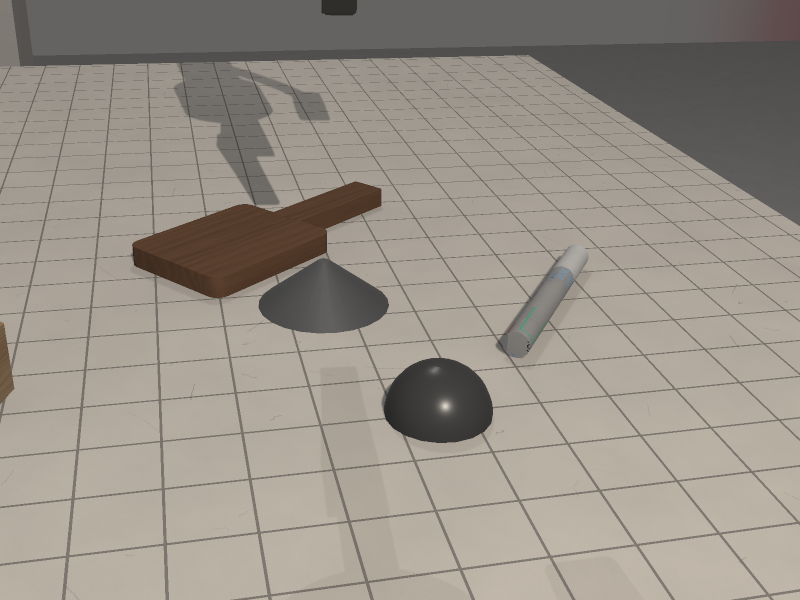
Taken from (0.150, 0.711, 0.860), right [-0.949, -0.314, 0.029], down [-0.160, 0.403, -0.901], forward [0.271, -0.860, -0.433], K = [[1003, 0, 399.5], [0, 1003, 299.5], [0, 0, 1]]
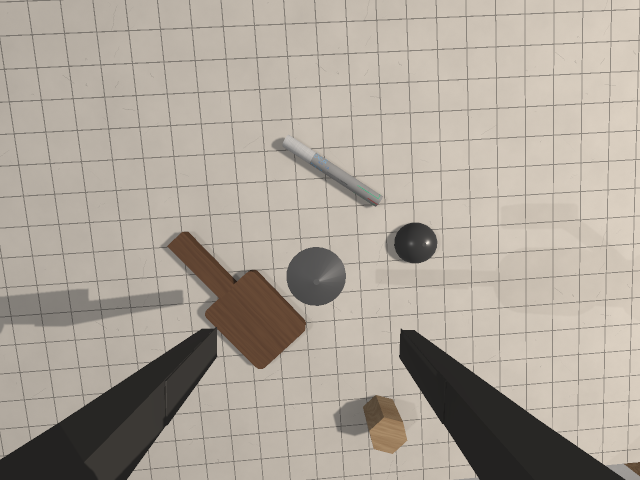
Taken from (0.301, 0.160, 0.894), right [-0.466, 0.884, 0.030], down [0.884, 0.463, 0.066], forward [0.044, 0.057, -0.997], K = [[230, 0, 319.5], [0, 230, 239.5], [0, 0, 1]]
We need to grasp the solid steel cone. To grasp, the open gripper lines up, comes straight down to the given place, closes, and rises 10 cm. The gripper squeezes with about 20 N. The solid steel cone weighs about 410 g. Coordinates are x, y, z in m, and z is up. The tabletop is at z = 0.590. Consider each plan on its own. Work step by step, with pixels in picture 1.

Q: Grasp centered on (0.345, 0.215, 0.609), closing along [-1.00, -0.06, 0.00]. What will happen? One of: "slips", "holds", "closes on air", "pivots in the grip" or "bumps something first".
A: Open fingertips: (257, 280) and (419, 303)
Their height above the table: 0.019 m
Way in: clear.
The fingers overlap it by 0.004 m from their tips.
They meet a corner or a slope.
That's too steep for friction to hold.
Answer: slips

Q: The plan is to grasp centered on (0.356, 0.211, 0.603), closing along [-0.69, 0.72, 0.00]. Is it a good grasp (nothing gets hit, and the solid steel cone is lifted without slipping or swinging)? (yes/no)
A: Open fingertips: (293, 264) and (355, 331)
Their height above the table: 0.013 m
Way in: clear.
The fingers overlap it by 0.016 m from their tips.
They meet a corner or a slope.
That's too steep for friction to hold.
Answer: no
